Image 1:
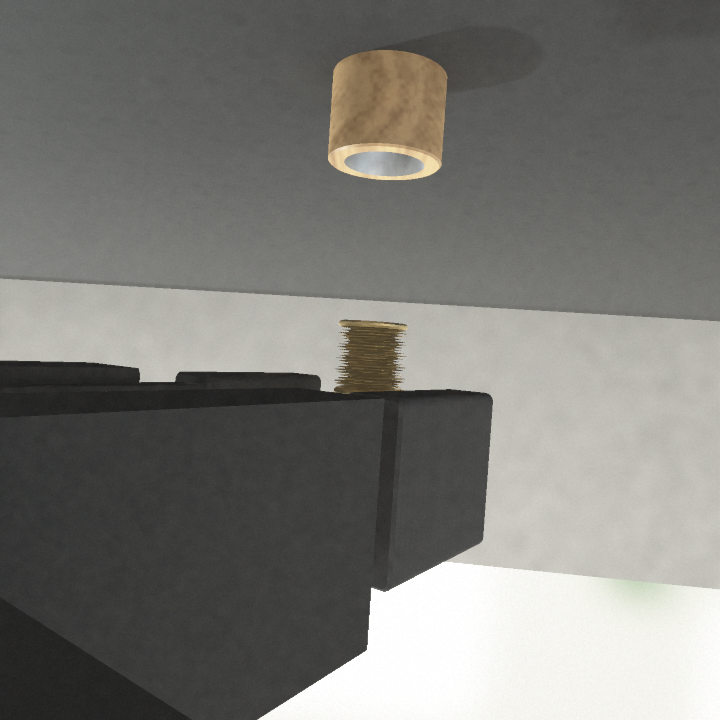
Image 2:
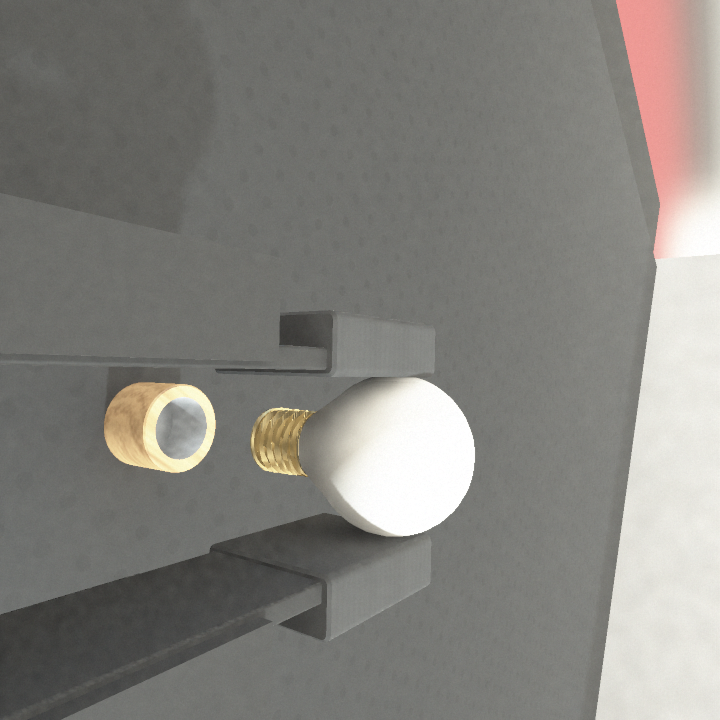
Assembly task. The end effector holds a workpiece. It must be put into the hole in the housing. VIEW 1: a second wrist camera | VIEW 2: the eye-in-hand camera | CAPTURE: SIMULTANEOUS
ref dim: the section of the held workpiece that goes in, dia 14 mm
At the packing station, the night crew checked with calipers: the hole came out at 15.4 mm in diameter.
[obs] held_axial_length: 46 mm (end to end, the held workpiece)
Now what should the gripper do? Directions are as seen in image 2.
It's lined up and straight, so push it straight in.
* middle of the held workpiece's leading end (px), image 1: [373, 322]
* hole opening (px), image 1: [384, 164]
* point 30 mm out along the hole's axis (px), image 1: [373, 320]
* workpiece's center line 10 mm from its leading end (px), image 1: [369, 374]
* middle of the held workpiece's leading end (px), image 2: [271, 438]
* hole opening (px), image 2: [182, 428]
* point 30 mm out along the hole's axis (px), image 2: [270, 438]
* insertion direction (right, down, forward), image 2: [-0.81, -0.01, 0.59]
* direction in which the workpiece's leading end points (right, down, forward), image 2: [-0.81, -0.01, 0.58]
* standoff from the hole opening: 30.3 mm
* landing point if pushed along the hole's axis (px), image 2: [182, 428]
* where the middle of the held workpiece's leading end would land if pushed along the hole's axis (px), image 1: [384, 164]
